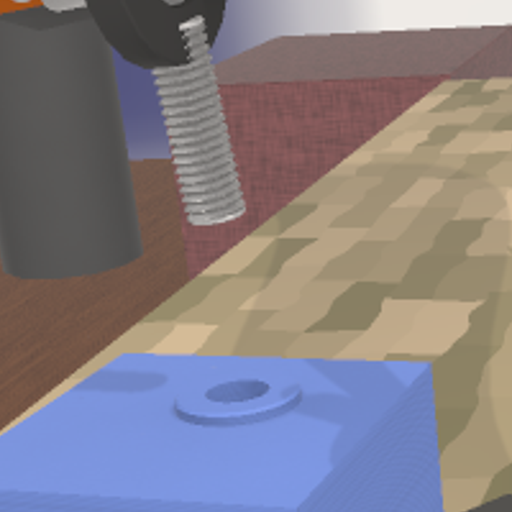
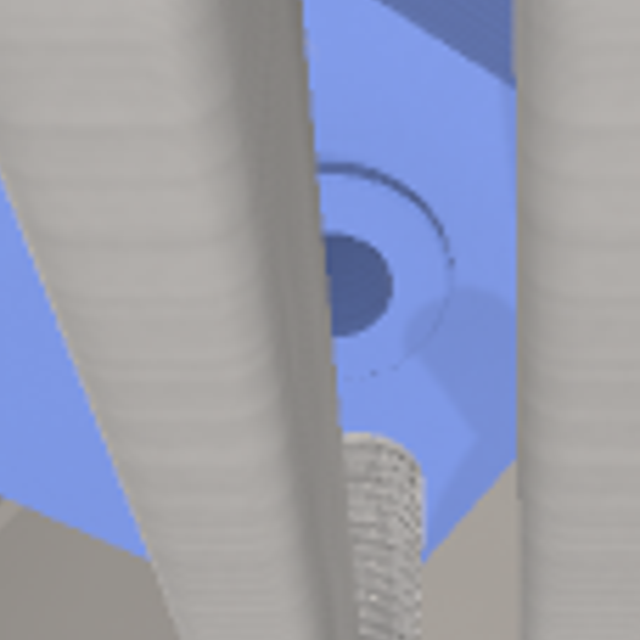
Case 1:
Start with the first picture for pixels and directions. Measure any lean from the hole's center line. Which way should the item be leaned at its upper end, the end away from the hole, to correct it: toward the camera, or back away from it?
Back away from it
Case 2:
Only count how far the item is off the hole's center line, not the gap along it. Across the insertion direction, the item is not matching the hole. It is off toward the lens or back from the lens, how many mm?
Back from the lens, 3.8 mm.
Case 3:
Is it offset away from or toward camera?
Away
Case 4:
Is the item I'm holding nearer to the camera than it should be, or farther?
It's farther than it should be.
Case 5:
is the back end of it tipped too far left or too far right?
left
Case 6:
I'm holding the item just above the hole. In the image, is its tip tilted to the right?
Yes
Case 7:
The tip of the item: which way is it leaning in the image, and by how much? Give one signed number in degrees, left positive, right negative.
-5.1°
